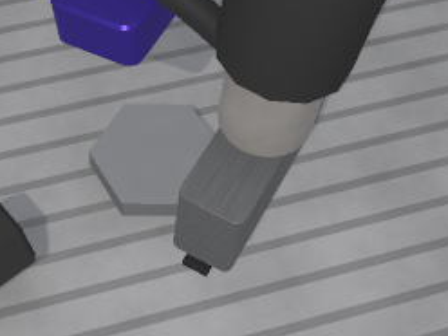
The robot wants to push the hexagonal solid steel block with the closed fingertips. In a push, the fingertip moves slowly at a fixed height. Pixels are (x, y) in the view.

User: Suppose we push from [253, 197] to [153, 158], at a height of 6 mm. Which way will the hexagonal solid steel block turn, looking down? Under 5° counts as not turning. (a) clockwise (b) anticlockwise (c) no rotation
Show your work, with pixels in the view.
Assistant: In the view, it goes mostly left.
The center of mass is at [156, 158].
The push's line passes through the center of mass.
Pushing left, through the center of mass, slides it with almost no turn.
Answer: c
